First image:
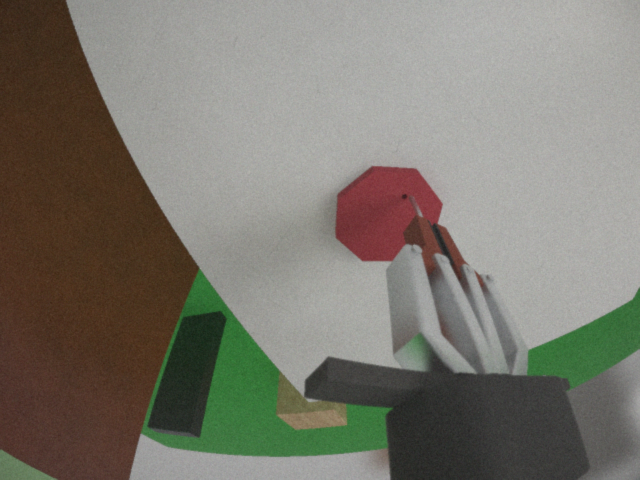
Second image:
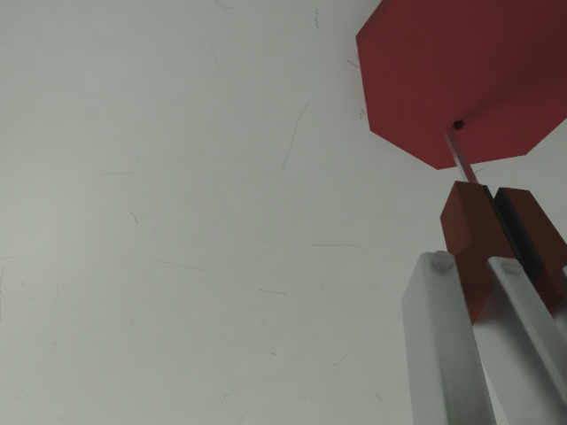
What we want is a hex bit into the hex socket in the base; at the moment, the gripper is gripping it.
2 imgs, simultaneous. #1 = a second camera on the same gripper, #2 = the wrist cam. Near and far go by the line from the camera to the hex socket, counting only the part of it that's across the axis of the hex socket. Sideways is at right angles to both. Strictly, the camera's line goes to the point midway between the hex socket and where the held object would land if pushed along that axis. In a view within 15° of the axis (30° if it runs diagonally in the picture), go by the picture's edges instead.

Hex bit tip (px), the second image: (449, 134)
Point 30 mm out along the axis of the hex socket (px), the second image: (482, 180)
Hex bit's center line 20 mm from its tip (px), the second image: (466, 170)
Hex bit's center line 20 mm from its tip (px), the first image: (418, 213)
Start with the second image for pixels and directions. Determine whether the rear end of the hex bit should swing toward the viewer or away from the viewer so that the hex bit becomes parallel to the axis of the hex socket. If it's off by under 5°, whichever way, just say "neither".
neither
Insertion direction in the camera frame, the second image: [0.02, -0.65, 0.76]
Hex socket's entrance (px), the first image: (404, 196)
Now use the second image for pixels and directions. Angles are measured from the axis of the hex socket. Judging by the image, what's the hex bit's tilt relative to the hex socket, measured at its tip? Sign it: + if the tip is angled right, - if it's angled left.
-1.8°
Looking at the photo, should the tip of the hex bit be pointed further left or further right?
It should be pointed further right.
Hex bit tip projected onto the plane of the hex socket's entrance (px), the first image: (409, 195)
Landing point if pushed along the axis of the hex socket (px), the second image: (447, 130)
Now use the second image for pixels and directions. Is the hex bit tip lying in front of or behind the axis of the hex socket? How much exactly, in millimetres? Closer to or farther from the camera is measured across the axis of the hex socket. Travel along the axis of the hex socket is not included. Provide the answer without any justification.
Behind, 0.1 mm
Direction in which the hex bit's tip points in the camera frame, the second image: [-0.02, -0.65, 0.76]
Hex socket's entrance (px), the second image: (458, 125)
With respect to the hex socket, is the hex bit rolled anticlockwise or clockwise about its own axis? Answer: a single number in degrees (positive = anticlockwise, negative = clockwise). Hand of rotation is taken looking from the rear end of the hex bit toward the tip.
1.0
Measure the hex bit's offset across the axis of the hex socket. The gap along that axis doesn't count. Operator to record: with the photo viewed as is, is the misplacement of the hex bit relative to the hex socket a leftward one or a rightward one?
Leftward
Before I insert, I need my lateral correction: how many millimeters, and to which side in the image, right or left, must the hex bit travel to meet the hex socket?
3.8 mm, right
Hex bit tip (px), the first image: (410, 197)
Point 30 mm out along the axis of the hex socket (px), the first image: (416, 222)
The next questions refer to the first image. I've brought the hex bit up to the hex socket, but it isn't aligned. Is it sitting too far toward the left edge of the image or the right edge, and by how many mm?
The right edge, 3.6 mm
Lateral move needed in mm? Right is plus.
-3.6 mm
